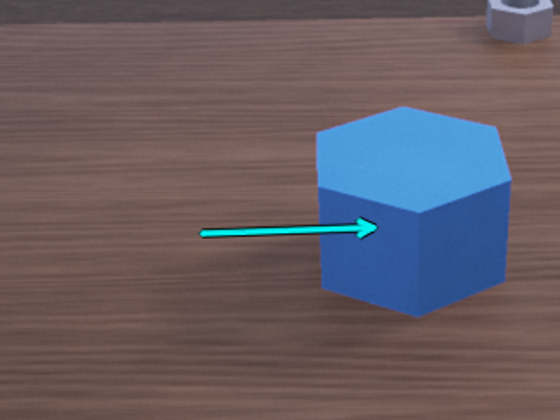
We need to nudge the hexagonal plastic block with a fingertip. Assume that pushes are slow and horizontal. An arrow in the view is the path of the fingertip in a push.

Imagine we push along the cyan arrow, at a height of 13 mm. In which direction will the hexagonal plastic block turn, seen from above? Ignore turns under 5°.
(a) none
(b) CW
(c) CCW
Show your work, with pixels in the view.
The push goes from [203, 233] to [373, 227].
In the view, it goes mostly right.
The center of mass is at [410, 206]. Projected to the push's height, it's at [410, 225].
The push's line passes through the center of mass.
Pushing right, through the center of mass, slides it with almost no turn.
Answer: a
